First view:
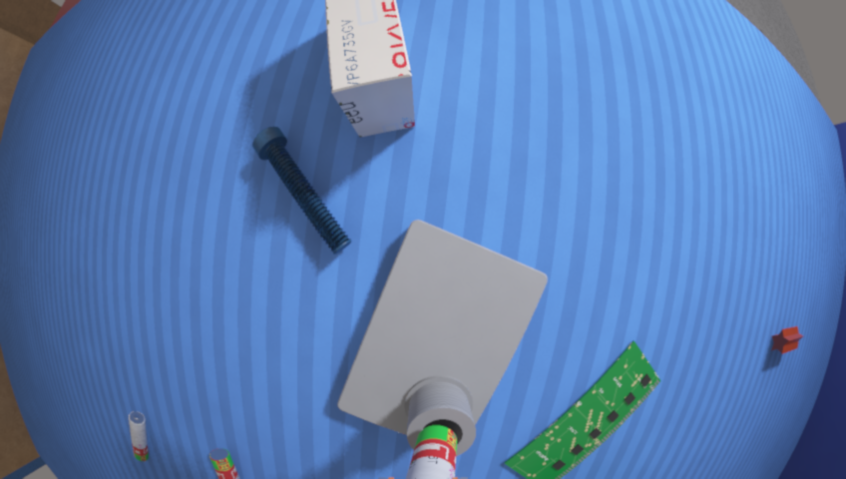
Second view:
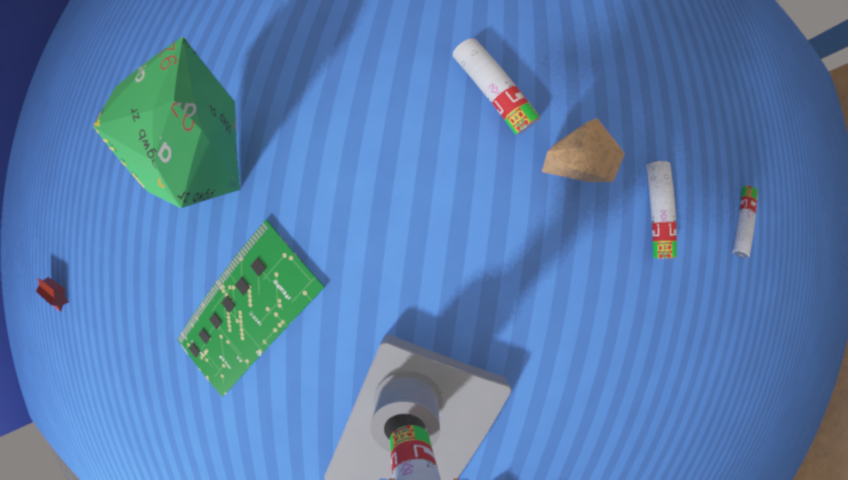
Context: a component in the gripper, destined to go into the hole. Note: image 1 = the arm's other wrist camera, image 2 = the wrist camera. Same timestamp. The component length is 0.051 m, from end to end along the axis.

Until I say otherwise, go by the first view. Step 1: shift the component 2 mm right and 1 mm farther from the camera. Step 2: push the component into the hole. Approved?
Not yet. Swing the component's rear end 8 degrees right and 3 degrees farther from the camera, pivoting on its leading end. Then make that move, and slide it straight in.
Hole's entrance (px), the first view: (441, 435)
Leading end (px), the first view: (437, 440)
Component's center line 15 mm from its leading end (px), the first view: (432, 465)
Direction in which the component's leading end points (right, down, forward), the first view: [0.13, 0.03, 0.99]
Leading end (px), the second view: (409, 439)
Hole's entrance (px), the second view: (405, 430)
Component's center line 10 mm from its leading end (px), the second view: (412, 457)
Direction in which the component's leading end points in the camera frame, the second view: [-0.13, -0.03, 0.99]
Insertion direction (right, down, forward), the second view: [0.00, 0.01, 1.00]
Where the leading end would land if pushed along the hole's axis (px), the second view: (410, 432)
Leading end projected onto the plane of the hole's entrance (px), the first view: (436, 433)
